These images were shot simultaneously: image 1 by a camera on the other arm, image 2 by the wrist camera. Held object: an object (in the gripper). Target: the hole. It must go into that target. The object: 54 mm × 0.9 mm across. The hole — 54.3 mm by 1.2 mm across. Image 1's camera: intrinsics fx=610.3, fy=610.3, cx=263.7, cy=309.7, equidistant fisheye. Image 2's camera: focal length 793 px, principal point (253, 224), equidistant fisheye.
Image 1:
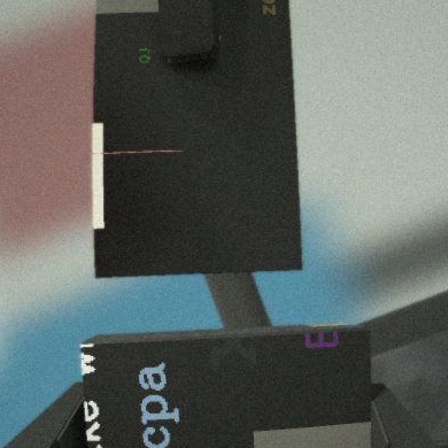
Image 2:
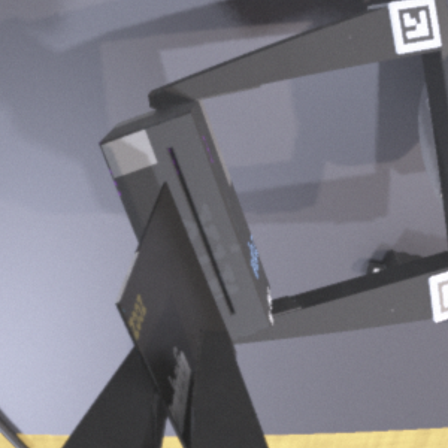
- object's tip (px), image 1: (199, 274)
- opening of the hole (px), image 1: (225, 332)
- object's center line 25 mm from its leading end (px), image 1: (196, 178)
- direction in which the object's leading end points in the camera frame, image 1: [0.04, 1.00, 0.03]
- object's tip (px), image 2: (201, 270)
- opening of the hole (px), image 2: (201, 233)
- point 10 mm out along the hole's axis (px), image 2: (199, 244)
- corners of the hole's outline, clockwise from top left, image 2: (168, 152), (172, 150), (233, 309), (229, 311)
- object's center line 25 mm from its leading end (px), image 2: (196, 304)
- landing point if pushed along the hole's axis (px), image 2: (204, 252)
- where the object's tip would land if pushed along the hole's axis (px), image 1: (202, 333)
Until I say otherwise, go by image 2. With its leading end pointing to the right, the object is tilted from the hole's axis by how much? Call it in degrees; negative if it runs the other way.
0
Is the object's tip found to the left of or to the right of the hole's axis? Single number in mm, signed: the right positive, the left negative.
2
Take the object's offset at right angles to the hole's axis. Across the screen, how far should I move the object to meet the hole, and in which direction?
2 mm to the left
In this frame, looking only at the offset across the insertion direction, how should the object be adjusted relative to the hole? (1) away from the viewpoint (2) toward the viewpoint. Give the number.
2
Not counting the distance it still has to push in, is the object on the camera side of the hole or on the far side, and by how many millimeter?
On the far side, 6 mm.
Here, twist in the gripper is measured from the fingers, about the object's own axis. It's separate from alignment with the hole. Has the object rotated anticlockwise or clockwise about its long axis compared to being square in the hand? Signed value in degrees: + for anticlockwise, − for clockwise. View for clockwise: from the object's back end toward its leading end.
22
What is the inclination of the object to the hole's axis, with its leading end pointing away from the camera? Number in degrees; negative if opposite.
0
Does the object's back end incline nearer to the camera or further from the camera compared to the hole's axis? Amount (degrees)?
0 degrees
